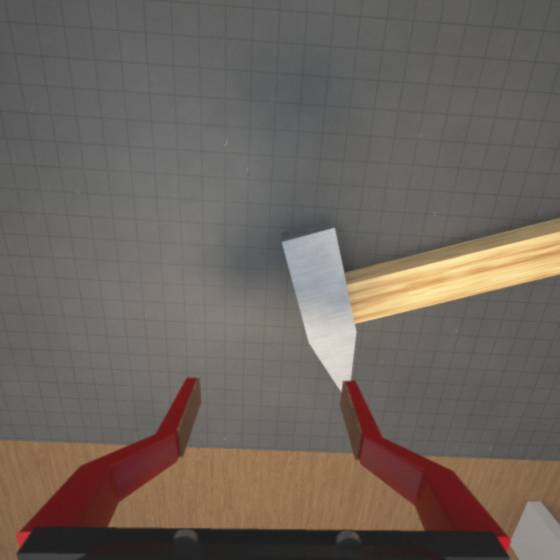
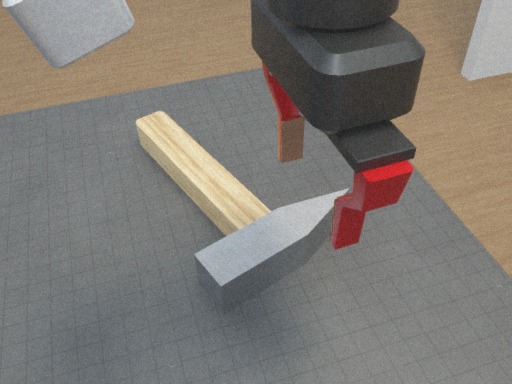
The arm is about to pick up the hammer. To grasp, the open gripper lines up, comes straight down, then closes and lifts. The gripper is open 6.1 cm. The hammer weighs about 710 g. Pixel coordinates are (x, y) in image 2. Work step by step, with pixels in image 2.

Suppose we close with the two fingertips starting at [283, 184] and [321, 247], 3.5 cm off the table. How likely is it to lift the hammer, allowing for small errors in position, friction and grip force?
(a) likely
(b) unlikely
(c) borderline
Way in: clear.
Between the pads: nothing. They close 0.5 cm short of it.
Answer: b
